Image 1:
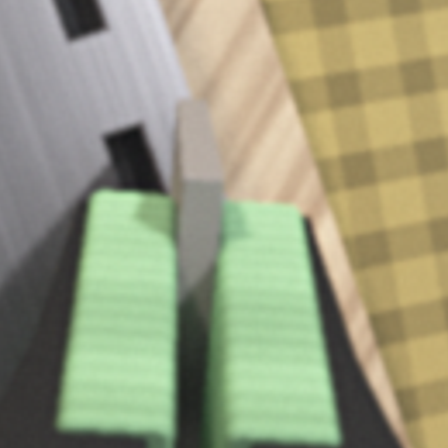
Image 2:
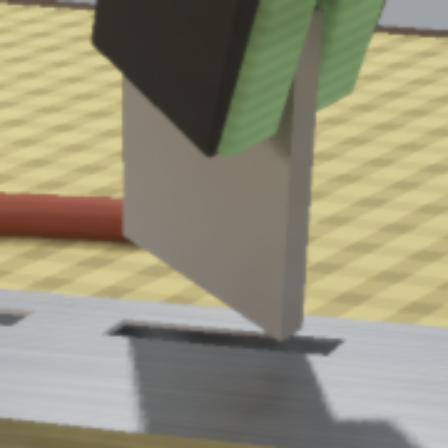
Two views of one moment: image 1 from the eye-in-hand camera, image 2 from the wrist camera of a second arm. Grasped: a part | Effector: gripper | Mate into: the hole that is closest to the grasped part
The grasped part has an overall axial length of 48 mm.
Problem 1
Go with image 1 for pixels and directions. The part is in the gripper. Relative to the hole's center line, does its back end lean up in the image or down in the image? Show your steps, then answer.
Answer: Leading end at (183, 205)
30 mm back along its center line: (187, 270)
If it were straight, that would be at (238, 193)
The difference has a component of 77.4 px down in the image
At about 8.54 px/mm, that's 77.4 / 8.54 = 9.1 mm
Its back end leans asin(9.1 / 30) = 18° that way, so its leading end points up in the image
Answer: down

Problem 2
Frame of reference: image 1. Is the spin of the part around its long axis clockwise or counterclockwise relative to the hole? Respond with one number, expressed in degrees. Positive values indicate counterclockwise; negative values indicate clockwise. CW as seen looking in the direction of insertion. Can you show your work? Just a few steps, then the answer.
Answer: Across its leading end, its midline runs from (169, 204) to (197, 206)
Matched to the hole, that would run from (169, 210) to (197, 201)
So it's rolled about 22° clockwise
Answer: -22

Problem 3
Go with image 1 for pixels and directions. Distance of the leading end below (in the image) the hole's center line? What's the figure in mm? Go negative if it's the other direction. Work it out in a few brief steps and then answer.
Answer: Leading end at (183, 205), hole at (159, 233)
Gap along the axis ≈ 6.3 mm
Pushed straight in, it lands at (174, 207)
Its miss has a component of 26.2 px up in the image
Scale that way ≈ 6.72 px/mm
Offset = 26.2 / 6.72 = 3.9 mm
Answer: -3.9

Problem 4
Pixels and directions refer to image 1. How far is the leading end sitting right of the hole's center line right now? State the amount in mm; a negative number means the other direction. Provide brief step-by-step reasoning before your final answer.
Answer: Leading end at (183, 205), hole at (159, 233)
Gap along the axis ≈ 6.3 mm
Pushed straight in, it lands at (174, 207)
Its miss has a component of 15.3 px right
Scale that way ≈ 6.59 px/mm
Offset = 15.3 / 6.59 = 2.3 mm
Answer: 2.3

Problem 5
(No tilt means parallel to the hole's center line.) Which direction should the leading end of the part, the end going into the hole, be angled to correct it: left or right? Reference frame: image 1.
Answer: left

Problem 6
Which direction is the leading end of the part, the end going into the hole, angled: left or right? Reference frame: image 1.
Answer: right

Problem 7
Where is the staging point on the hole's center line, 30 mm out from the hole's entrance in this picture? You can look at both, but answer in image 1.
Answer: (206, 228)

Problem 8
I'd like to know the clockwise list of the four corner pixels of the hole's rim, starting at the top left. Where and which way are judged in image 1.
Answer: (104, 136), (140, 124), (212, 328), (177, 341)

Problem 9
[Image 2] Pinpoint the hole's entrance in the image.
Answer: (222, 337)

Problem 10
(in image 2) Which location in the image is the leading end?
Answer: (211, 282)

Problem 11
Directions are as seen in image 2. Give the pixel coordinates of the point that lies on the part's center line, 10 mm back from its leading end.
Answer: (212, 220)

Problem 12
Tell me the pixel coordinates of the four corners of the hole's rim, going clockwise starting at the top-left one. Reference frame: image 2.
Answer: (106, 333), (124, 320), (341, 340), (325, 354)

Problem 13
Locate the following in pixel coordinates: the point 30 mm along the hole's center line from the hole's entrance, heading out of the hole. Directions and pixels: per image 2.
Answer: (208, 112)

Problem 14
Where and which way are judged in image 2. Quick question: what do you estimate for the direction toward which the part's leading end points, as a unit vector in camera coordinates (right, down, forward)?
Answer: [-0.06, 0.67, 0.74]

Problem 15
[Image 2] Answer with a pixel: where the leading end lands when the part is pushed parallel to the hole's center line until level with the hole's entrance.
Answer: (214, 327)

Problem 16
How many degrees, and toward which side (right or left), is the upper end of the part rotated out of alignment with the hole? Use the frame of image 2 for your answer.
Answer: 4° to the right
